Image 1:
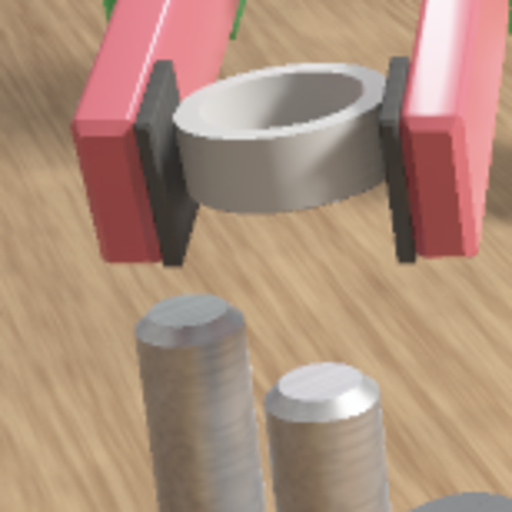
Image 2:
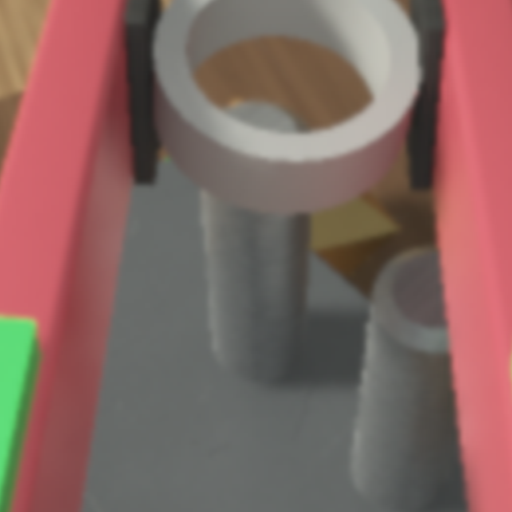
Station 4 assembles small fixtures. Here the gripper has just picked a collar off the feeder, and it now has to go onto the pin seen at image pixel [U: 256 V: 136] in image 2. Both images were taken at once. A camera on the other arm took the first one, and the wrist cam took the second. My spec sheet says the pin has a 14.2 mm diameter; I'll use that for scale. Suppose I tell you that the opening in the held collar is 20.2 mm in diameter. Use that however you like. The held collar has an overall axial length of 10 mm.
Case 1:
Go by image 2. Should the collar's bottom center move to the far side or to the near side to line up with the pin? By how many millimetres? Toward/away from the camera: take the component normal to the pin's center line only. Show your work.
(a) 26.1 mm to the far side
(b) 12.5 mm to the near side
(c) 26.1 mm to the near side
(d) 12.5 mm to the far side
Image 2: bottom at (280, 109), pin at (256, 136)
Image 1: bottom at (295, 173), pin at (320, 381)
Let g be the gap along the axis, d the offset away from image 2's camera, and s the offset to the right in image 2
s ≈ 2.7 mm
In image 2 it looks 2.9 mm out along the axis: 0.58 g + 0.82 d - 0.01 s = 2.9
In image 1 it looks 26.2 mm out along the axis: 0.9 g - 0.44 d + 0.08 s = 26.2
Solving: g = 22.7 mm, d = -12.5 mm
Answer: d

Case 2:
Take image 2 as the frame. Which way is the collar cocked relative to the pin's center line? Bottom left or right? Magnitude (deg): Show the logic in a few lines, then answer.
Bottom at (280, 109)
10 mm back along its center line: (288, 50)
If it were straight, that would be at (281, 50)
The difference has a component of 7.2 px right
At about 10.18 px/mm, that's 7.2 / 10.18 = 0.7 mm
Its back end leans asin(0.7 / 10) = 4° that way, so its bottom points left
Answer: Left, 4 deg
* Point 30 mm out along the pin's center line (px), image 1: (297, 156)
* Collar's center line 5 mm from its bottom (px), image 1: (288, 136)
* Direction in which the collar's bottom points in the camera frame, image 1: [0.07, 0.91, 0.41]
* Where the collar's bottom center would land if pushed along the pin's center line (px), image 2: (279, 223)
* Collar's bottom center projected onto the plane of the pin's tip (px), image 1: (312, 337)
